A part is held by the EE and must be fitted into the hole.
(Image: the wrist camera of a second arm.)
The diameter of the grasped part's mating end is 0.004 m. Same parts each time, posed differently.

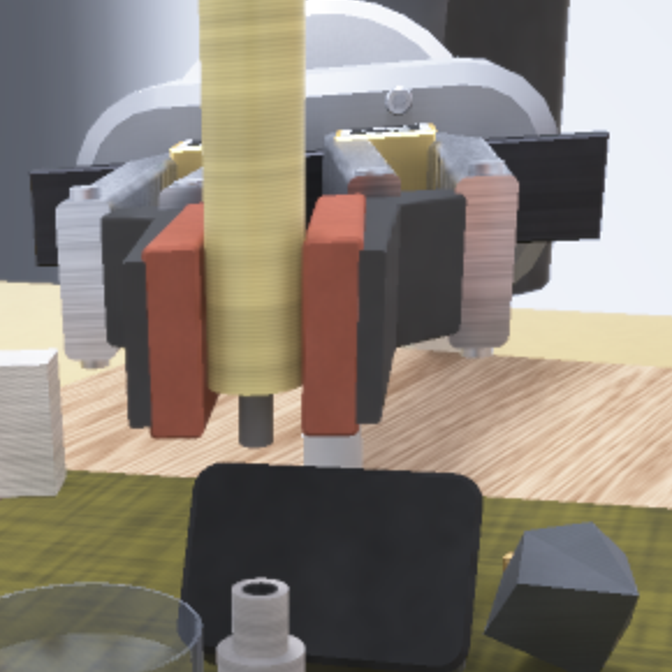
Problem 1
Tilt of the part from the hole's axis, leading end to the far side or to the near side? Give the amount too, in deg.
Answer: 0.0°

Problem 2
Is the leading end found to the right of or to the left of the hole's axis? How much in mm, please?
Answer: Left, 0.3 mm

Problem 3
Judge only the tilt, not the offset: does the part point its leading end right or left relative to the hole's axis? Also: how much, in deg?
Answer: 0.0°

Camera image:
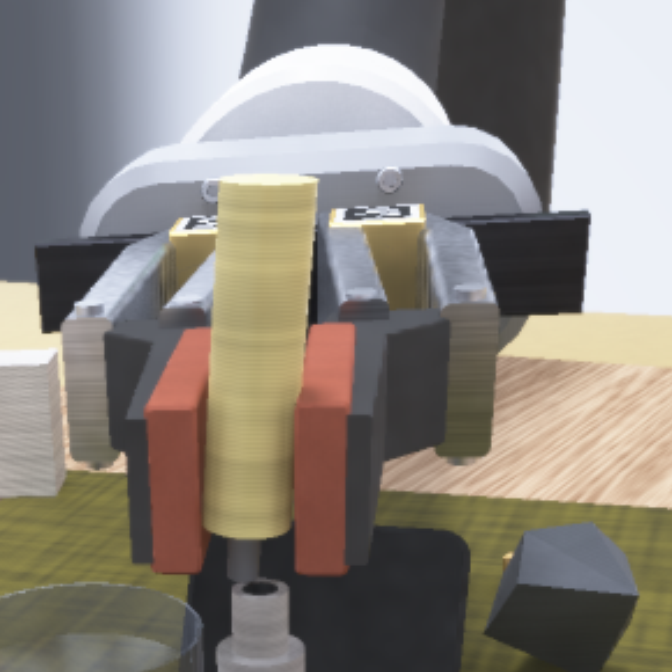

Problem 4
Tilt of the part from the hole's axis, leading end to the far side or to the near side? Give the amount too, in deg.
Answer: Far side, 0.4°

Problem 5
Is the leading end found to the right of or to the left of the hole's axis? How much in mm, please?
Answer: Left, 2.2 mm

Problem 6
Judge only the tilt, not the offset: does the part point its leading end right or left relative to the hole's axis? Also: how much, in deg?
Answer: Left, 4.2°

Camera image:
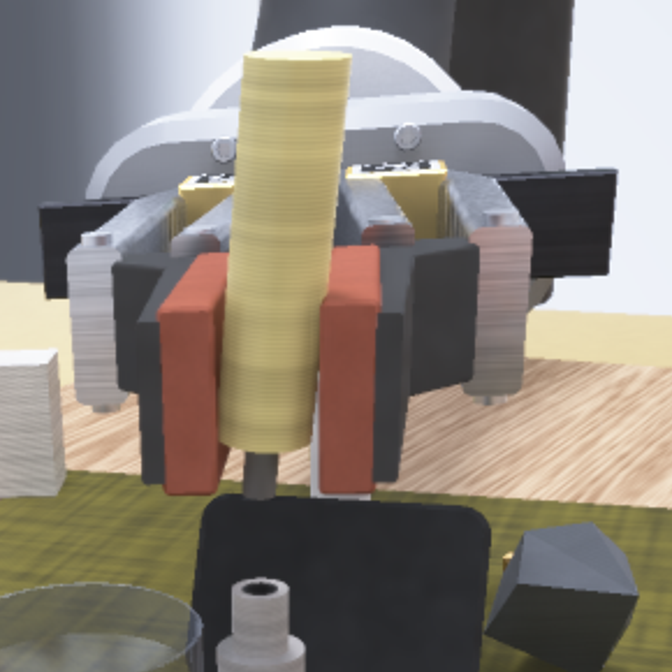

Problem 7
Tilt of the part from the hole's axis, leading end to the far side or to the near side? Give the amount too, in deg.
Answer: Far side, 3.7°

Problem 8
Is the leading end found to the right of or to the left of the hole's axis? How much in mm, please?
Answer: Left, 0.1 mm

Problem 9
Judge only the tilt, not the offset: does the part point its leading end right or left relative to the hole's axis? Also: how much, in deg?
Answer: Left, 5.2°
